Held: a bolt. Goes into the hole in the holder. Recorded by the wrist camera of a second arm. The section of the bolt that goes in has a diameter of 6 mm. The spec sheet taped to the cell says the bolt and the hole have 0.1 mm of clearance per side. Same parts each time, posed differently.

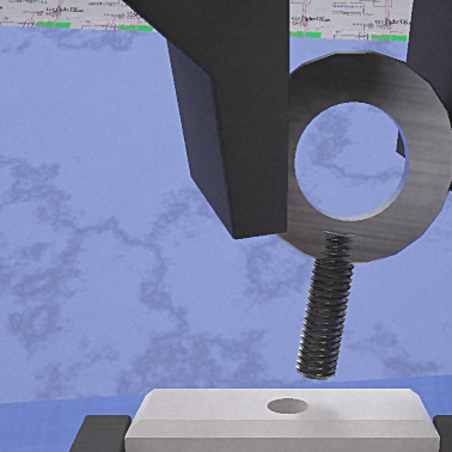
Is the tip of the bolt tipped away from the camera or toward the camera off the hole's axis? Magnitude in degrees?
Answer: 2° away
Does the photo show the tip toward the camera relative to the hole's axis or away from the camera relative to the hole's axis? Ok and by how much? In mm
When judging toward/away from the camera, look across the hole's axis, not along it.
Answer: 0.3 mm toward
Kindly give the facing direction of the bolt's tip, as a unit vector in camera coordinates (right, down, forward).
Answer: [-0.14, 0.93, 0.35]
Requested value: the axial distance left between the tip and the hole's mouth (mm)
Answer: 5.4

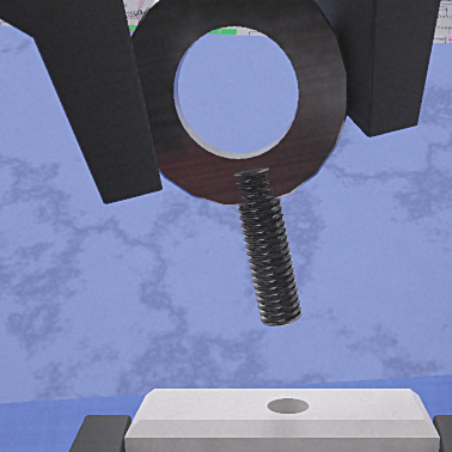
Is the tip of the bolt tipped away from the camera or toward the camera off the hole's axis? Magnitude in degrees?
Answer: 9° away
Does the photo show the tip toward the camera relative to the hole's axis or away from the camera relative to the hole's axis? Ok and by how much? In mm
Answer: 2.2 mm toward
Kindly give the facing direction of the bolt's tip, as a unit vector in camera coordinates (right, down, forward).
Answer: [0.18, 0.88, 0.45]
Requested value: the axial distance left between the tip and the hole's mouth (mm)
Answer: 14.0

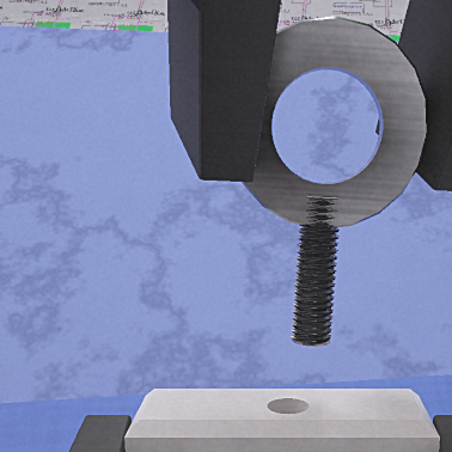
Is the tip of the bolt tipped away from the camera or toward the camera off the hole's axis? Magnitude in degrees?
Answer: 1° toward
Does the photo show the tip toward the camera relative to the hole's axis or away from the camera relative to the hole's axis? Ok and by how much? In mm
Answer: 2.0 mm away
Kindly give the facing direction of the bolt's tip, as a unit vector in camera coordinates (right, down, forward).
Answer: [-0.06, 0.96, 0.29]
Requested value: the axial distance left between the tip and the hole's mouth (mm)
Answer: 9.4

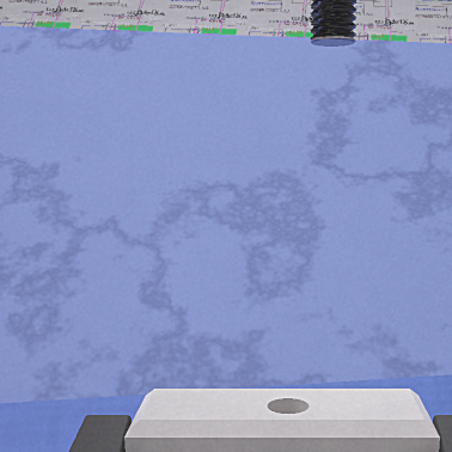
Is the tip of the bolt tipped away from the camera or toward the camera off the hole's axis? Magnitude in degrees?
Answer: 3° toward
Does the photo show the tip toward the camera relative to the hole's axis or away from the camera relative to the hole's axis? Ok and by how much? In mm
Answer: 1.2 mm away
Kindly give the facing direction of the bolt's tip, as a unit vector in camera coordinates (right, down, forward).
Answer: [0.00, 0.96, 0.26]
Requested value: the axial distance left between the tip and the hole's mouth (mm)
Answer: 49.3

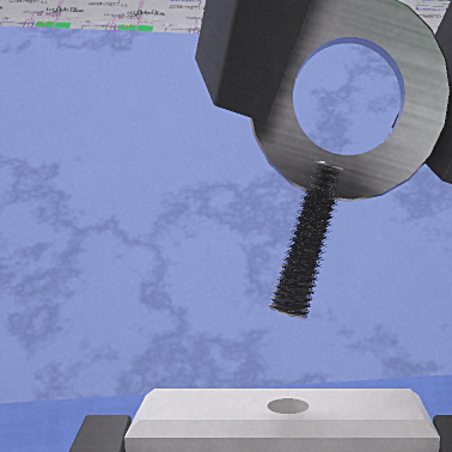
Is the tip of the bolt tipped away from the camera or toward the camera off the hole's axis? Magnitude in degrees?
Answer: 7° toward
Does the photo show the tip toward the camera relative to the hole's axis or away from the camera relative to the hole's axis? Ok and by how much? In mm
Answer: 0.0 mm
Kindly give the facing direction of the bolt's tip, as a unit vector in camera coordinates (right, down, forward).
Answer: [-0.27, 0.94, 0.20]
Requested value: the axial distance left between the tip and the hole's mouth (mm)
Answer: 14.1

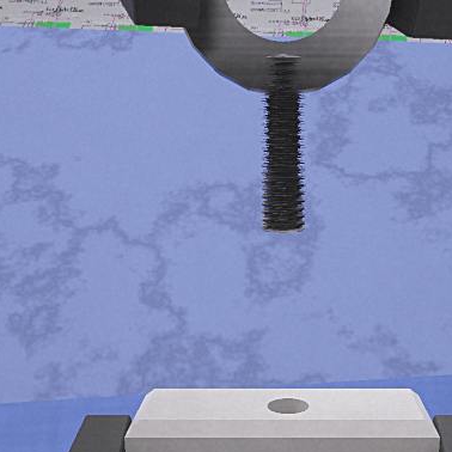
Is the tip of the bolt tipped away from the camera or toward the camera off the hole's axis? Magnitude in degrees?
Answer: 0°
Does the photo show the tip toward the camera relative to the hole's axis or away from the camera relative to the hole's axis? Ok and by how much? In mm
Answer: 3.8 mm toward
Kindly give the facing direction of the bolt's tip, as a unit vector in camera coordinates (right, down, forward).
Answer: [0.00, 0.95, 0.31]
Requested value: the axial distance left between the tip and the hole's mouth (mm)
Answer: 26.3

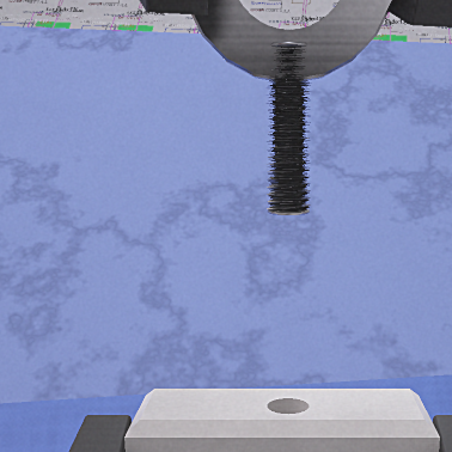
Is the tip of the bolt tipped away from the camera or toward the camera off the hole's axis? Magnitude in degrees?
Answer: 0°
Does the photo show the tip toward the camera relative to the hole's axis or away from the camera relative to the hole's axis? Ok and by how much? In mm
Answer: 0.0 mm
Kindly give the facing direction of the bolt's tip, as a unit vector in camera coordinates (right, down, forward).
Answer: [0.00, 0.95, 0.31]
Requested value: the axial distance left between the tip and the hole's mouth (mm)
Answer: 28.1

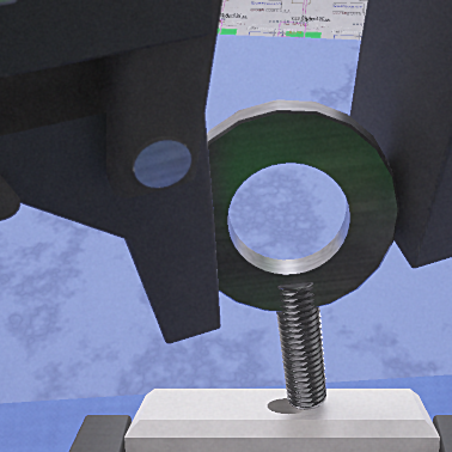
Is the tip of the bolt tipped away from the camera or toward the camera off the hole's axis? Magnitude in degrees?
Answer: 20° away
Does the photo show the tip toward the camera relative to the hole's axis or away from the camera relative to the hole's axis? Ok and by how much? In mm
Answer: 0.6 mm away
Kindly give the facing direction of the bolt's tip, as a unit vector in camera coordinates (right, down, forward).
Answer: [0.10, 0.78, 0.62]
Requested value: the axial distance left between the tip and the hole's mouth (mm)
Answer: 1.1
